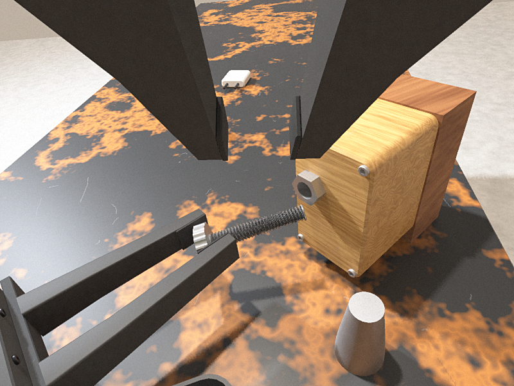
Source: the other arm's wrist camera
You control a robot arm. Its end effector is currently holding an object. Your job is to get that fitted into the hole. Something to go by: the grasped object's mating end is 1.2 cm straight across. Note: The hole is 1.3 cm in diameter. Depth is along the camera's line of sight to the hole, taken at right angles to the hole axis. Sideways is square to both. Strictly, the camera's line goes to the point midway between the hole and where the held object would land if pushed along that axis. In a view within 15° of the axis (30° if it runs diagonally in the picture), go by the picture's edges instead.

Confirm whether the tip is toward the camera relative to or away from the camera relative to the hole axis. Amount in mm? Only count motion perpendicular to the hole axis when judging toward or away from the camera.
Away, 9.6 mm
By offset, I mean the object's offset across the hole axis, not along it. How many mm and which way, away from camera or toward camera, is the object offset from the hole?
9.6 mm away from the camera.
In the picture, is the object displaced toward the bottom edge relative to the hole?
Yes
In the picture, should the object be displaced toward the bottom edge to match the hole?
No
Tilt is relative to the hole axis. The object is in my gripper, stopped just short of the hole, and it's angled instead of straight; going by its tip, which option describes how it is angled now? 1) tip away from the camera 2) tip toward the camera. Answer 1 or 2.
2
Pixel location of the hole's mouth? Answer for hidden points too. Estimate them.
[304, 190]
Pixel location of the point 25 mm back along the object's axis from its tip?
[269, 223]
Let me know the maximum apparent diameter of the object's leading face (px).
17 px
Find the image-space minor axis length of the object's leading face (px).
1 px
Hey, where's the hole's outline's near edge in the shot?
[308, 187]
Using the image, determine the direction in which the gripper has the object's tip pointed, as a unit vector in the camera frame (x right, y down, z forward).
[0.95, -0.31, -0.05]
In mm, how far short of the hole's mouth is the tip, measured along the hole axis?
3.9 mm
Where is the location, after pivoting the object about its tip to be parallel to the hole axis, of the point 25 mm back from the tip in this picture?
[277, 231]
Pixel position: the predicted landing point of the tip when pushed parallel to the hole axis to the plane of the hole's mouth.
[308, 209]
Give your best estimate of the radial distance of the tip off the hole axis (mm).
15.2 mm
